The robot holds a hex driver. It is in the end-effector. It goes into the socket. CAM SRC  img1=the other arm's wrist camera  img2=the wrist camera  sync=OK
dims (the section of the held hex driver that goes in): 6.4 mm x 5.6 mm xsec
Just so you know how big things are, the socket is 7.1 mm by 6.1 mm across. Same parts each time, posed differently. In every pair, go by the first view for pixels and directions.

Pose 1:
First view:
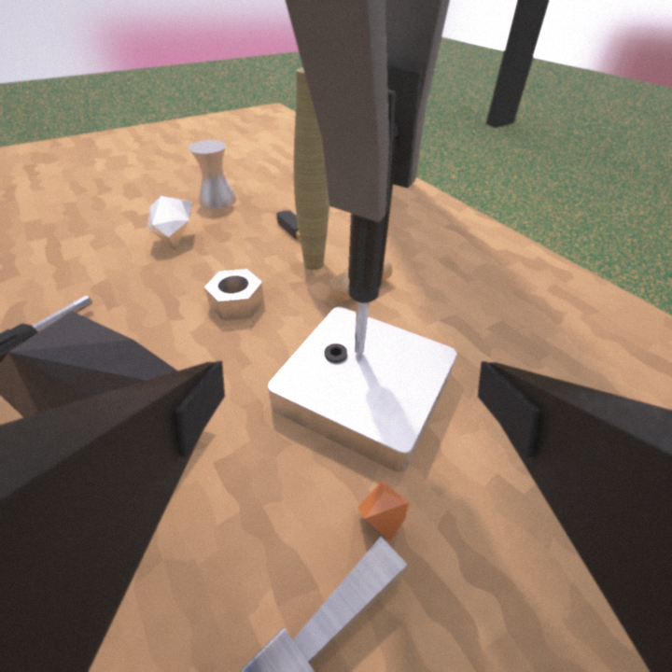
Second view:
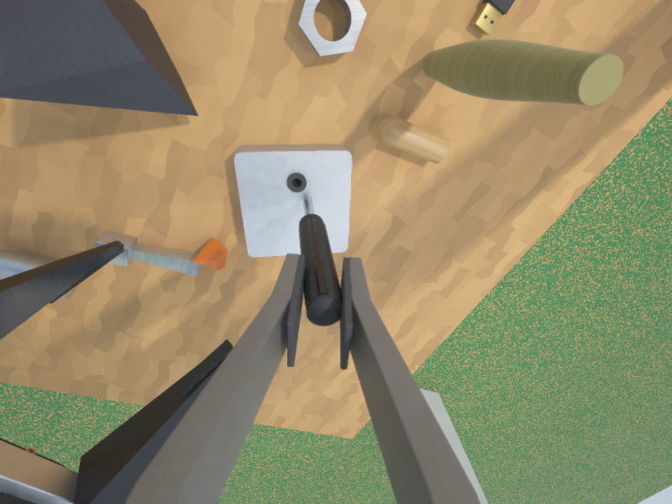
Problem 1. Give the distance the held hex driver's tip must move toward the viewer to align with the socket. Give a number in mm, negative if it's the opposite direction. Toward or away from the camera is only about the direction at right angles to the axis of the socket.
1

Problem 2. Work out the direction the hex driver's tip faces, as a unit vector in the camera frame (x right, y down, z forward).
[-0.01, 0.71, 0.70]

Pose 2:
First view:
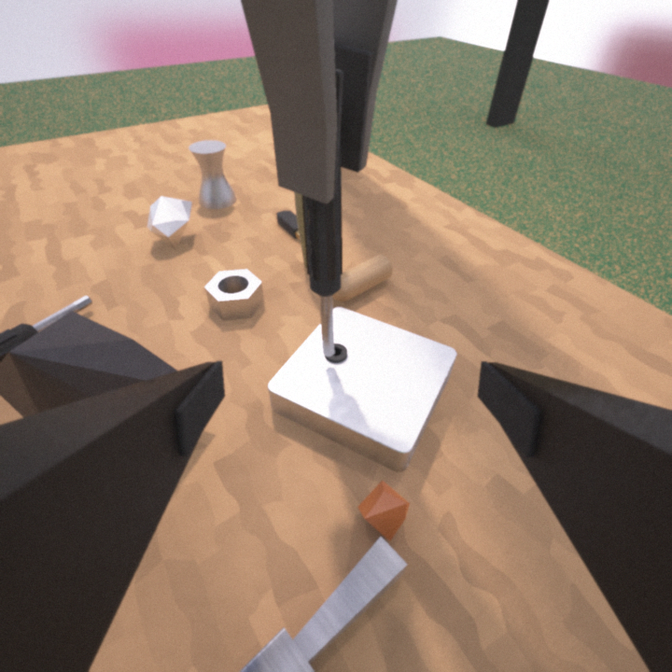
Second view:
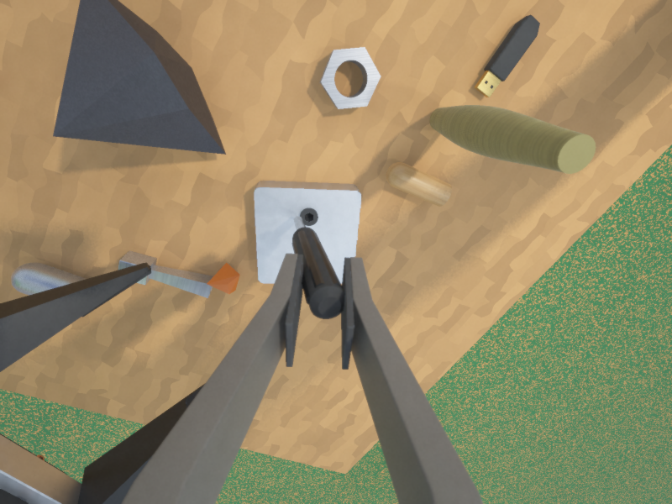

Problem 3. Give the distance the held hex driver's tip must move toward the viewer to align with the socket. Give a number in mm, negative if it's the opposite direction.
-7

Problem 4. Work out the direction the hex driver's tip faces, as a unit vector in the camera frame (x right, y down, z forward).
[0.02, 0.80, 0.59]

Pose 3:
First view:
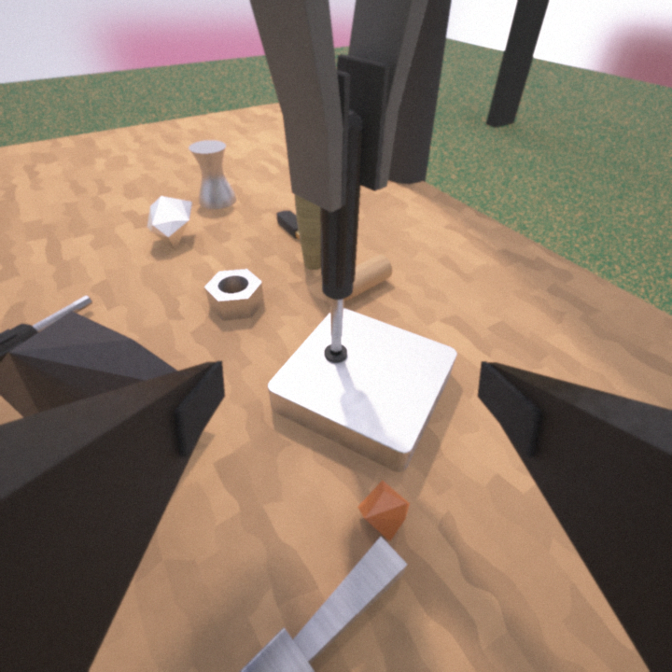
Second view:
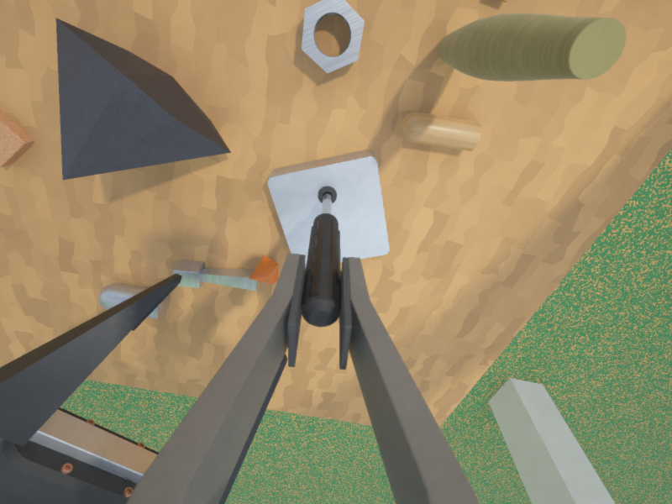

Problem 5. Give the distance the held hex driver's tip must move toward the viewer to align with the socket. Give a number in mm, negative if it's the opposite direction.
0

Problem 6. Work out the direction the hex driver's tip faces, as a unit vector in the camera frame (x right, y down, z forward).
[-0.02, 0.71, 0.70]

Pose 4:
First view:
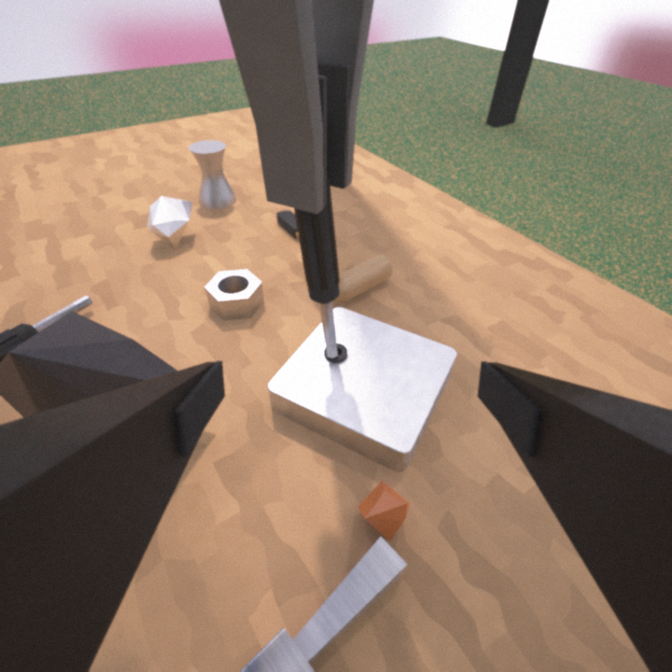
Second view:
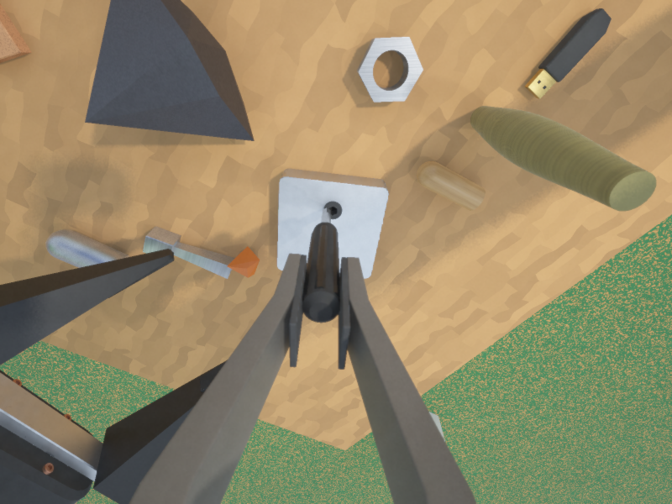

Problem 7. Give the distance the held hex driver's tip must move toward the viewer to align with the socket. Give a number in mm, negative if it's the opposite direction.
-4

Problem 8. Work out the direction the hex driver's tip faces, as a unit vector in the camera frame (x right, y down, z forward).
[0.09, 0.75, 0.66]
